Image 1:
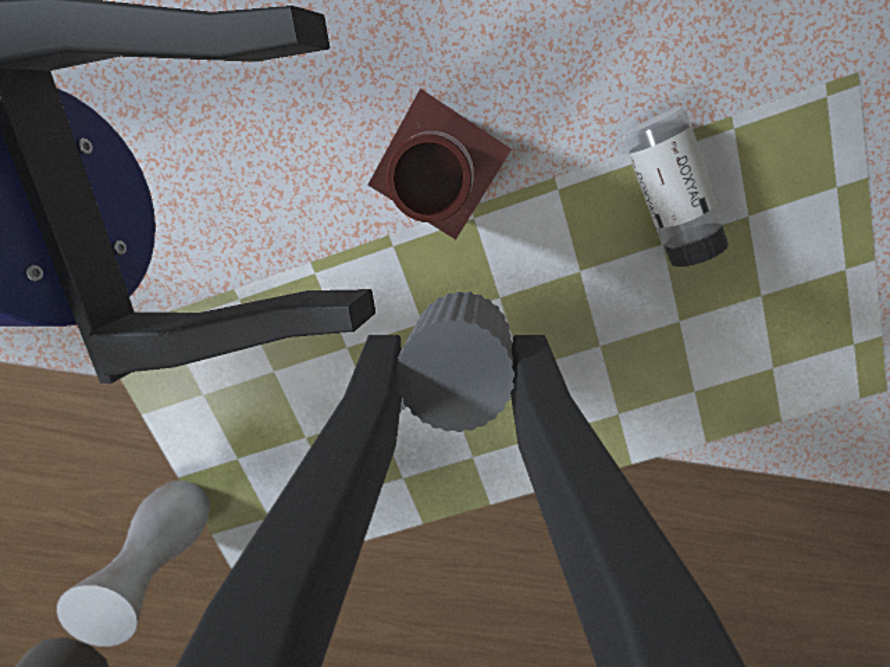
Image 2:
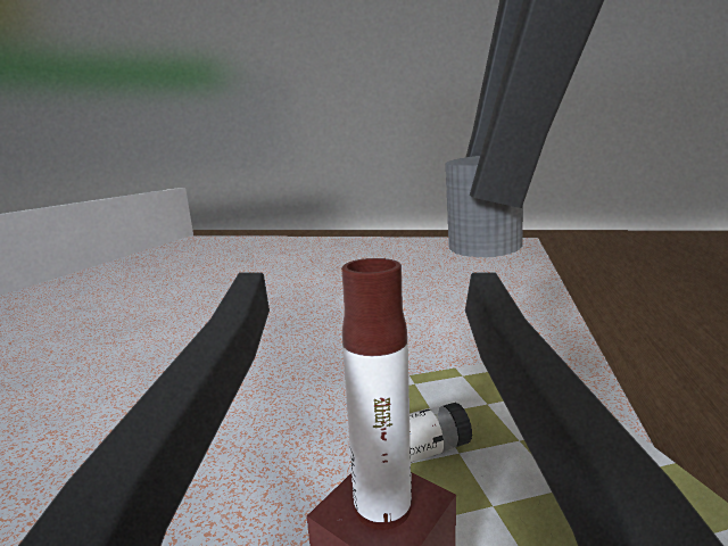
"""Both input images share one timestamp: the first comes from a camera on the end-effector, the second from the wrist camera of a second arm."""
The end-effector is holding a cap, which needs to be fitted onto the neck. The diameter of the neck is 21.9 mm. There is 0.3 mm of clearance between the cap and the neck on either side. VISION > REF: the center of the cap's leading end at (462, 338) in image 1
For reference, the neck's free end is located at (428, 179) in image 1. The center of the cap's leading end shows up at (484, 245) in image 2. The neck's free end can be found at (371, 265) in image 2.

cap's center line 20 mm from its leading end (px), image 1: (457, 361)
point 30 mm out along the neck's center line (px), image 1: (422, 186)
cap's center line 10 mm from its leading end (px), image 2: (484, 219)
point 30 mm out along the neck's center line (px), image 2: (367, 181)
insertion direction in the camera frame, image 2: [0.05, 0.96, 0.28]
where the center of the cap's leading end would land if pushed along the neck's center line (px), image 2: (484, 256)
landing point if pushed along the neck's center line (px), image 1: (462, 333)
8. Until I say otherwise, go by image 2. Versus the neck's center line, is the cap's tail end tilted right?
no
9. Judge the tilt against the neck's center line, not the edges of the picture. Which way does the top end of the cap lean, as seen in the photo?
Left
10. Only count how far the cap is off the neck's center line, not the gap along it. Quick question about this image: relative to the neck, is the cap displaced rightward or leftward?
It's displaced rightward.
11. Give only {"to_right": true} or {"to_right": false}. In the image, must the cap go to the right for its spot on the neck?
{"to_right": false}
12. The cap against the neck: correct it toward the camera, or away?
toward the camera
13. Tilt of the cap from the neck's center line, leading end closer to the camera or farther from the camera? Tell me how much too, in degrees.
5 degrees farther
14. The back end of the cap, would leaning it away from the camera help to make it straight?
Yes
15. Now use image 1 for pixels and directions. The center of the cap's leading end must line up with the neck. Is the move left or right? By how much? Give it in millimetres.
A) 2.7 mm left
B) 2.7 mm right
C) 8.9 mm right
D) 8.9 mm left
D
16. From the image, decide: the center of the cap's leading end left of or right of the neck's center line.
right
